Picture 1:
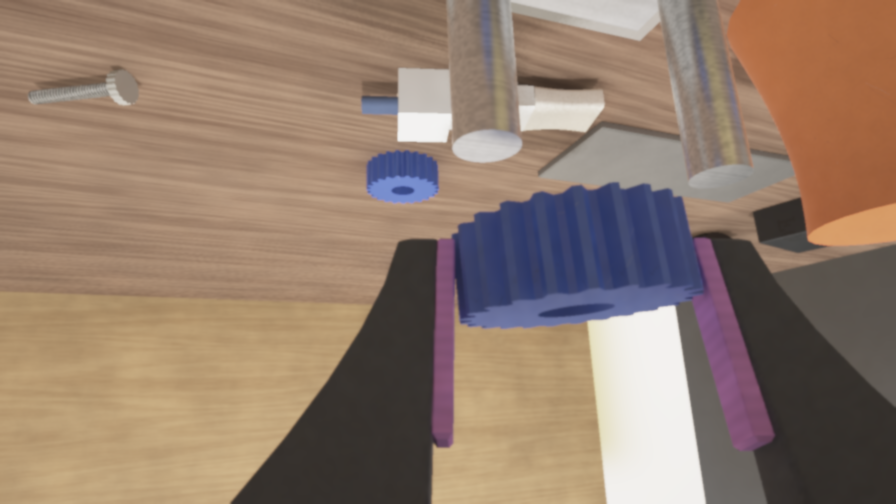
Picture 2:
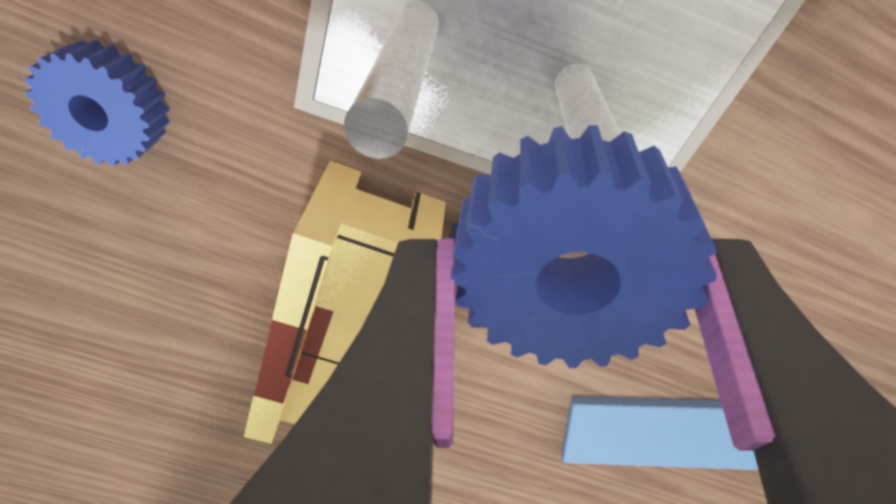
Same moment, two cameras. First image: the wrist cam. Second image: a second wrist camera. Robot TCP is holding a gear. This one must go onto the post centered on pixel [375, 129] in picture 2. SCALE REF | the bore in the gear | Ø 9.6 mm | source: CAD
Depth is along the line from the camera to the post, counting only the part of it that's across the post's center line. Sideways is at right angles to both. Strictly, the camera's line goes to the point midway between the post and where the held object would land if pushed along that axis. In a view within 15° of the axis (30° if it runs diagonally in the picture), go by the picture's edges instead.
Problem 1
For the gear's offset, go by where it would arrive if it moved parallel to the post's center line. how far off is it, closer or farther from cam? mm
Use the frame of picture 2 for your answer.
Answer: farther, 8.3 mm

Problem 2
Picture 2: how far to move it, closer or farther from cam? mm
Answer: closer, 8.3 mm

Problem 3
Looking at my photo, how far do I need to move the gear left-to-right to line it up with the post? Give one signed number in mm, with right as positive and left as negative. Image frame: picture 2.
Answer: -27.4 mm

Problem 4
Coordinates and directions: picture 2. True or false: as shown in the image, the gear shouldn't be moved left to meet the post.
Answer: False

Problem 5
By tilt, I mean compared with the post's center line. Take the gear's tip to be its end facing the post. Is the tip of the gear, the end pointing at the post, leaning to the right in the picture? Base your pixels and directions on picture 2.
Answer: Yes

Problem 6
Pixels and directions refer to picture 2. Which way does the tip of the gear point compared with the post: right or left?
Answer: Right

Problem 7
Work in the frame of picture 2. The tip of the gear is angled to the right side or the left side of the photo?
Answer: It is angled to the right side.
